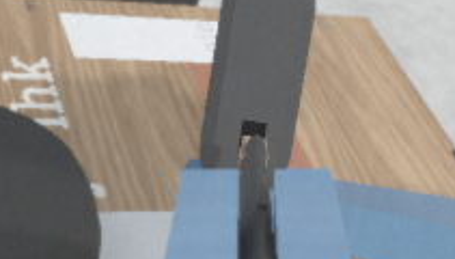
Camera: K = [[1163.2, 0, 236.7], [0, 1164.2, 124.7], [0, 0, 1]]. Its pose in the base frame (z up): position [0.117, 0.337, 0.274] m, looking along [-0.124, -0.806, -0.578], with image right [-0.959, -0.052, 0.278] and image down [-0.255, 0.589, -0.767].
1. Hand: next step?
It's lined up and straight, so push it straight in.

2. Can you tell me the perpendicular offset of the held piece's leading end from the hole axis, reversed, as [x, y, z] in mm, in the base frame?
[-0.1, 0.0, 0.0]

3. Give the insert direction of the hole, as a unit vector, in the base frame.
[-0.07, -0.91, -0.41]

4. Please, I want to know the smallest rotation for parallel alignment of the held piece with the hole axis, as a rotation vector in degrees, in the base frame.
[0, 0, 0]
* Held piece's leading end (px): [252, 152]
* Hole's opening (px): [252, 137]
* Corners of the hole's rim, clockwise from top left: [242, 119], [267, 123], [262, 155], [237, 151]
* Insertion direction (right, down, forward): [0.00, -0.21, 0.98]
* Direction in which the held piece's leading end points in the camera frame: [0.00, -0.21, 0.98]
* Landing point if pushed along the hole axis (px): [251, 137]
